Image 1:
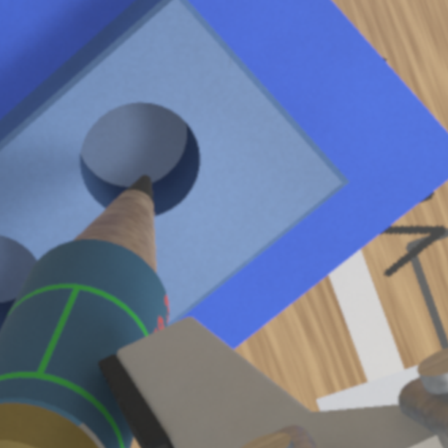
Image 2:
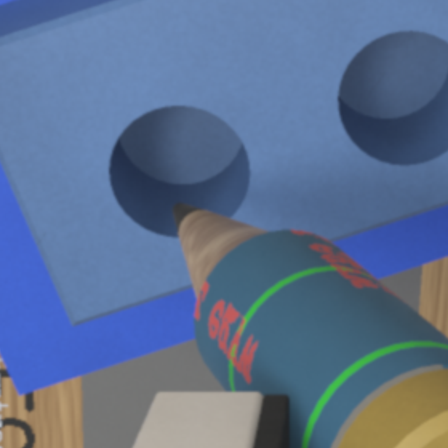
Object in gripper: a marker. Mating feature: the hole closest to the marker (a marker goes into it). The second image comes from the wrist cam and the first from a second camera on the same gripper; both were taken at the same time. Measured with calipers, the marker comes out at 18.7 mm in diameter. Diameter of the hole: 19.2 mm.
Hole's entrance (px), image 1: (139, 160)
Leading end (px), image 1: (145, 180)
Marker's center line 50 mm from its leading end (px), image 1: (83, 335)
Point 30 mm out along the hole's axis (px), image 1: (153, 205)
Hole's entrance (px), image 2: (180, 172)
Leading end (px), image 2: (179, 209)
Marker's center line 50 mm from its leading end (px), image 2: (306, 341)
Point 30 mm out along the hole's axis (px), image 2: (177, 254)
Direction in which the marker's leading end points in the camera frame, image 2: [-0.40, -0.31, 0.86]
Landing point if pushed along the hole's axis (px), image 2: (180, 173)
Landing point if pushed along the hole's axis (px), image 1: (139, 160)

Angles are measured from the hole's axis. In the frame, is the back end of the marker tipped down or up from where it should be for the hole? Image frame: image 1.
down

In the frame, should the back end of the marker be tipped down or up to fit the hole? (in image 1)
up

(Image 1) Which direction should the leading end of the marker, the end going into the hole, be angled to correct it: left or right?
left

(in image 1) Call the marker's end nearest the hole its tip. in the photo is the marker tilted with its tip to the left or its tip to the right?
right

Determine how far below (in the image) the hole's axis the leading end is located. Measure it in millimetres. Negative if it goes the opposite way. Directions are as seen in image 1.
-0.1
